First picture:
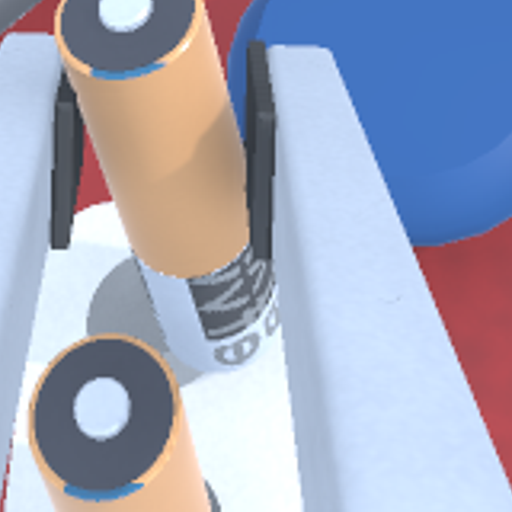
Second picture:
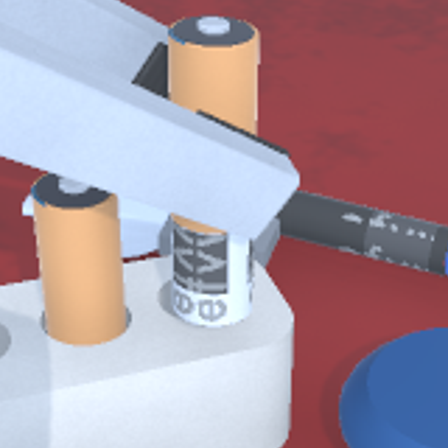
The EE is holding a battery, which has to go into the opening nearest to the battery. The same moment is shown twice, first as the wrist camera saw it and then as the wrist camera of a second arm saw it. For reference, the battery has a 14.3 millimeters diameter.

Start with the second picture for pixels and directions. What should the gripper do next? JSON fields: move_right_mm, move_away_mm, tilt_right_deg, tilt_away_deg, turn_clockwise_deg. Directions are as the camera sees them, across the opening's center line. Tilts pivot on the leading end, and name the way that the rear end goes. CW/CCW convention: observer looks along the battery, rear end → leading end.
{"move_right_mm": -2.0, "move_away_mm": 7.5, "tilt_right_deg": -1, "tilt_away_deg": -4, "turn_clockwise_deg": 0}
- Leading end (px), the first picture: [221, 309]
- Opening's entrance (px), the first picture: [156, 318]
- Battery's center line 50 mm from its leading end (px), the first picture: [126, 11]
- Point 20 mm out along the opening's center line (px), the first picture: [130, 220]
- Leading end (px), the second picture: [212, 306]
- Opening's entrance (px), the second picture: [201, 296]
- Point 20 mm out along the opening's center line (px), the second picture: [199, 201]
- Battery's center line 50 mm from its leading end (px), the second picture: [213, 30]
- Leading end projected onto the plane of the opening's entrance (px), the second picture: [212, 320]
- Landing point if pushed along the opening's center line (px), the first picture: [224, 323]
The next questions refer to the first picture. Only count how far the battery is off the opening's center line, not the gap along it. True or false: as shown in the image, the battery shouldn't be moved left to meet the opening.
False
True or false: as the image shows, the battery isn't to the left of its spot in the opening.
True
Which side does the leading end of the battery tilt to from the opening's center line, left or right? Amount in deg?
Right, 3°
